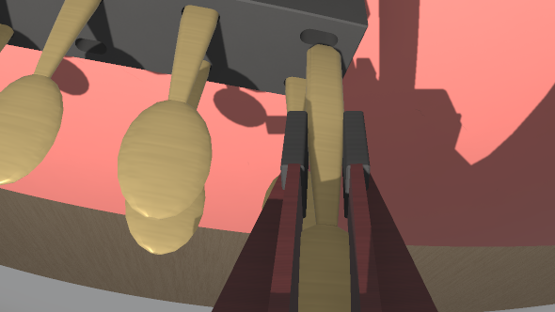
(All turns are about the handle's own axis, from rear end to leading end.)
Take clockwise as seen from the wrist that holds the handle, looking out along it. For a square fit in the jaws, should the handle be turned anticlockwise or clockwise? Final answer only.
Anticlockwise
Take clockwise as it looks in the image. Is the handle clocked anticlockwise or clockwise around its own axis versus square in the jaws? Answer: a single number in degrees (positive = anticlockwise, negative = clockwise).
-14.5
